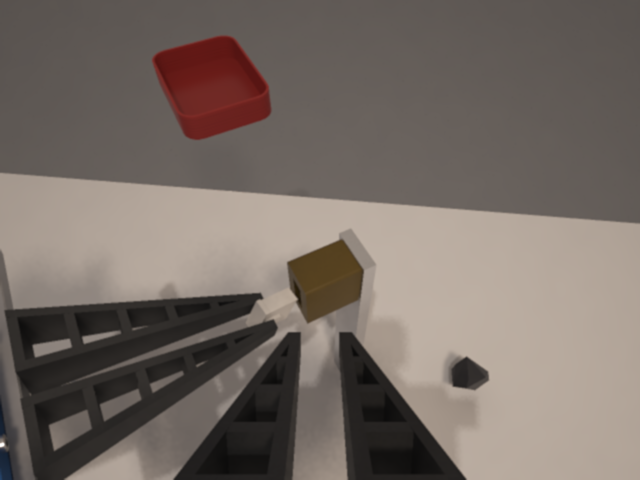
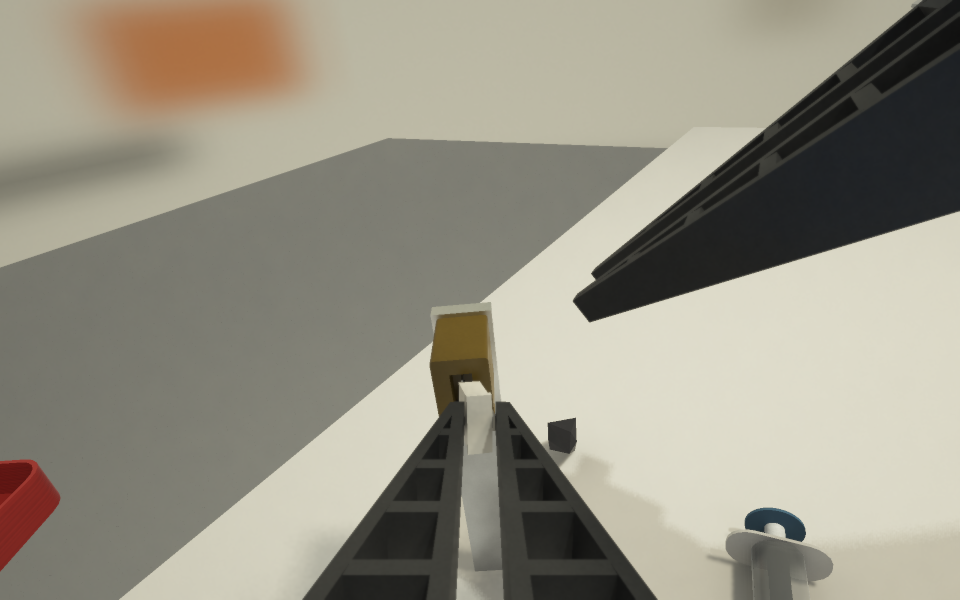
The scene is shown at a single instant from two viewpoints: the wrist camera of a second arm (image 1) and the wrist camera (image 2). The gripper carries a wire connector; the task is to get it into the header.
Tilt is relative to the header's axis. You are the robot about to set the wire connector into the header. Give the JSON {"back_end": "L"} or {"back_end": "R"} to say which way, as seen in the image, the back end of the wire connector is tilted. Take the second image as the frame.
{"back_end": "R"}
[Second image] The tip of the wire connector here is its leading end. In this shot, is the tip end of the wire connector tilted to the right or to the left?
It's tilted to the left.
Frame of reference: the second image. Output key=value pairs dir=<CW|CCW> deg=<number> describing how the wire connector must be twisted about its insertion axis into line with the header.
dir=CCW deg=7
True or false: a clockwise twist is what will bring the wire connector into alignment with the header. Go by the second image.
False
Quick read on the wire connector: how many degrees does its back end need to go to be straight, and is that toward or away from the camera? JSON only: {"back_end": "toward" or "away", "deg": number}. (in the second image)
{"back_end": "away", "deg": 23}
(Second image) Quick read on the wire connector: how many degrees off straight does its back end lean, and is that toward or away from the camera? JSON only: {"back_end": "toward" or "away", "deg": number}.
{"back_end": "toward", "deg": 23}
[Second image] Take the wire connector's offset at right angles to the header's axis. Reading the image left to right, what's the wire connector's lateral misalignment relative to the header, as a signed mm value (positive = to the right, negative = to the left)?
+2.1 mm
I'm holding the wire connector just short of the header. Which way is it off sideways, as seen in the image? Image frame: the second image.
Right.
